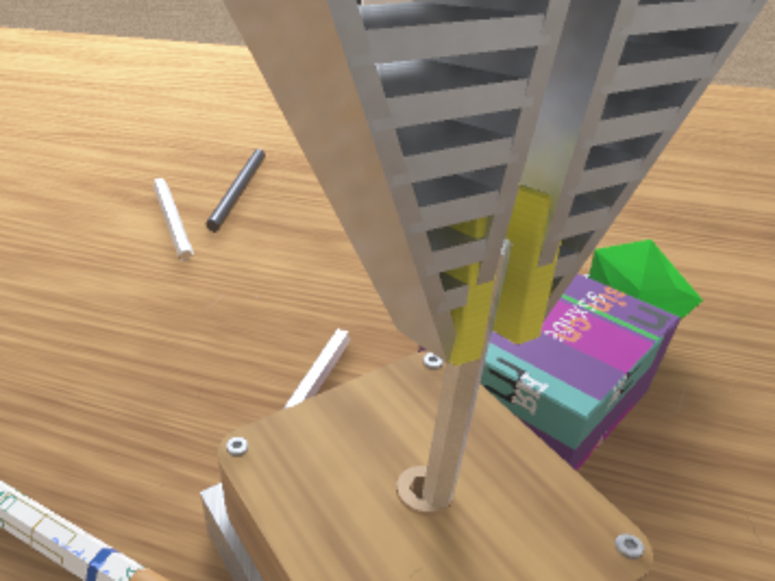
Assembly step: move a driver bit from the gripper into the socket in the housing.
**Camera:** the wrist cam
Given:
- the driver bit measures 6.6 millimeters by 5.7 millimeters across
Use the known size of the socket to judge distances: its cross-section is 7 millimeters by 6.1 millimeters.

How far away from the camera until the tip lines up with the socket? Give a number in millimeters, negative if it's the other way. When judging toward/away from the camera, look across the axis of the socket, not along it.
2.7
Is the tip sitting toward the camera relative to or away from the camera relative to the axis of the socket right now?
toward
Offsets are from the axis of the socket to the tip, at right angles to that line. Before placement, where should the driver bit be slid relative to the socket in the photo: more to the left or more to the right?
It should be slid more to the left.
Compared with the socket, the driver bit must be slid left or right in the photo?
Left
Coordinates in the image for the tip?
(437, 496)
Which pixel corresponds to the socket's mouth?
(425, 488)
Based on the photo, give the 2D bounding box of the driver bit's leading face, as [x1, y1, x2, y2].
[422, 485, 452, 508]
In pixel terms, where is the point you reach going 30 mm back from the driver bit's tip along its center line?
(457, 399)
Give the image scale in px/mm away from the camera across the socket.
3.7
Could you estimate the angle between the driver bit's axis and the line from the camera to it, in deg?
37°
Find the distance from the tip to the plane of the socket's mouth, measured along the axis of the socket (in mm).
1.6 mm
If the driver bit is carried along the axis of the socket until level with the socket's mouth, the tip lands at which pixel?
(436, 501)
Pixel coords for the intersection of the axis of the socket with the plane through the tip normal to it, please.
(426, 483)
